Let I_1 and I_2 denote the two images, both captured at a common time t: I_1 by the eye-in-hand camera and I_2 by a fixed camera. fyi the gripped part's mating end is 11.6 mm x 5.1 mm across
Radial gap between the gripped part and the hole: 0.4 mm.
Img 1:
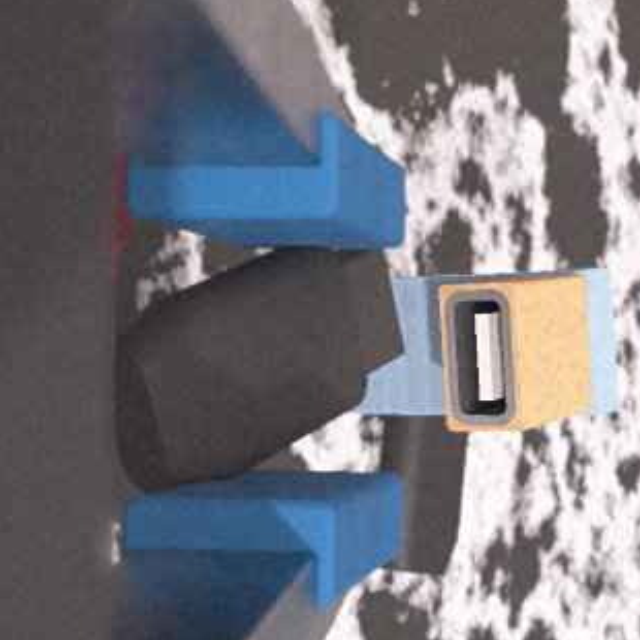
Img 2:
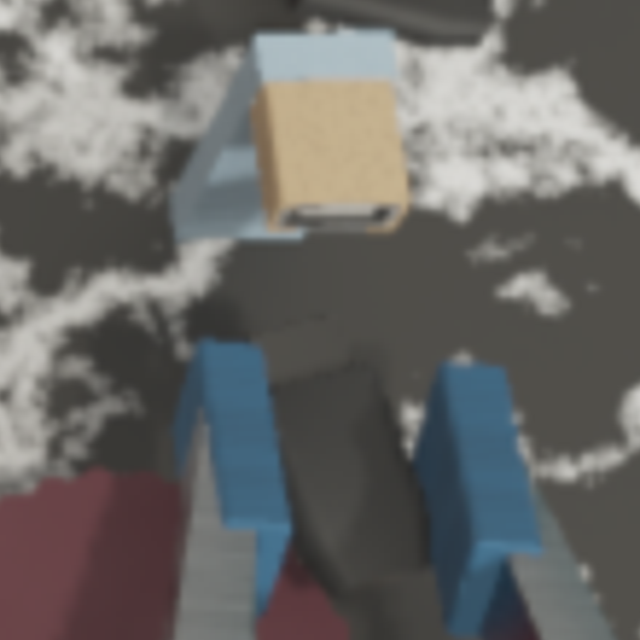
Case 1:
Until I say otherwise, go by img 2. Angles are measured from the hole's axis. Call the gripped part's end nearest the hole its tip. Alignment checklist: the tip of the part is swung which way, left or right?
left
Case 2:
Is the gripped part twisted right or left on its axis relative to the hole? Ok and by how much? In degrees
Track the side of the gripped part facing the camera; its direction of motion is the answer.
Right, 1°
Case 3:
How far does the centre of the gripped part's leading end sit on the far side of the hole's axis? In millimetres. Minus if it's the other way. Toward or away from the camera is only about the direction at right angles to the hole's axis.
+1.6
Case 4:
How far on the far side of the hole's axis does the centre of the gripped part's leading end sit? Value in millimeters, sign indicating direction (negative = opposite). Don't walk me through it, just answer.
+1.6
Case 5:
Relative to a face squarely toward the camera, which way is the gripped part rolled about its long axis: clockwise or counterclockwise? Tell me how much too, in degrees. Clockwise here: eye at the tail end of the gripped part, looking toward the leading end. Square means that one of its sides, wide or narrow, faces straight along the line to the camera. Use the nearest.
Hard to tell from this view: somewhere between 27° clockwise and 1° counterclockwise. I'd look again from closer, or from another side.
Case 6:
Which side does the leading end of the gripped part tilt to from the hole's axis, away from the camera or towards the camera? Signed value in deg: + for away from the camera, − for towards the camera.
-9
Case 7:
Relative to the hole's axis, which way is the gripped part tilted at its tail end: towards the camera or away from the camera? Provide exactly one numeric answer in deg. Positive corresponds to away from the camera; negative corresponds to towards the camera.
+9
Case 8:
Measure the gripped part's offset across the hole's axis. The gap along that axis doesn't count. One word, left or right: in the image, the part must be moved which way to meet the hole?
right
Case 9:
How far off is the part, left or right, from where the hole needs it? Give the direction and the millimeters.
7.9 mm left
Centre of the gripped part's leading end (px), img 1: (376, 299)
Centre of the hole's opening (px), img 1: (480, 358)
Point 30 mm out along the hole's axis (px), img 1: (304, 391)
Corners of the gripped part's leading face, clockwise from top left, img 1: (345, 244), (384, 243), (407, 354), (368, 353)
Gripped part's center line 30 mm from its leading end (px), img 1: (154, 411)
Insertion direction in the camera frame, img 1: [0.50, -0.11, 0.86]
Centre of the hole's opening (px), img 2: (337, 216)
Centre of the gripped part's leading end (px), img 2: (286, 328)
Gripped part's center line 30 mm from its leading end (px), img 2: (373, 562)
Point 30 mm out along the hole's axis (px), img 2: (371, 449)
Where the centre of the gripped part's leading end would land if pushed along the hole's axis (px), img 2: (272, 228)
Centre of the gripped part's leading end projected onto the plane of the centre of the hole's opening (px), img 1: (446, 291)
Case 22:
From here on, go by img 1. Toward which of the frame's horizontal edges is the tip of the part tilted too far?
Toward the top edge
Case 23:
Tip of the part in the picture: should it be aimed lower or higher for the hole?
lower
